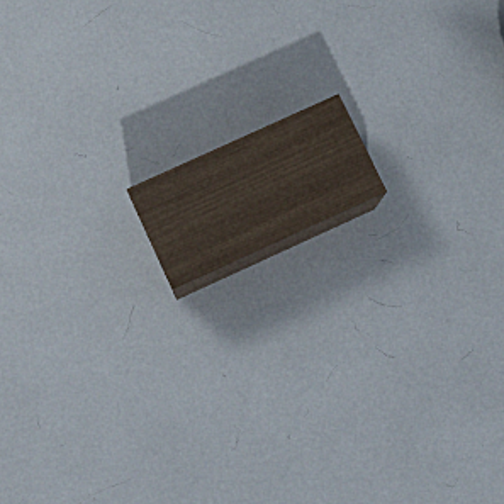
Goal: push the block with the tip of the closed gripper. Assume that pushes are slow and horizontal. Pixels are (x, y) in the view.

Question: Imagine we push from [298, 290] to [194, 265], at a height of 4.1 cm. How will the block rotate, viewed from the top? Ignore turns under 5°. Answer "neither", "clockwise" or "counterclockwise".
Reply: clockwise
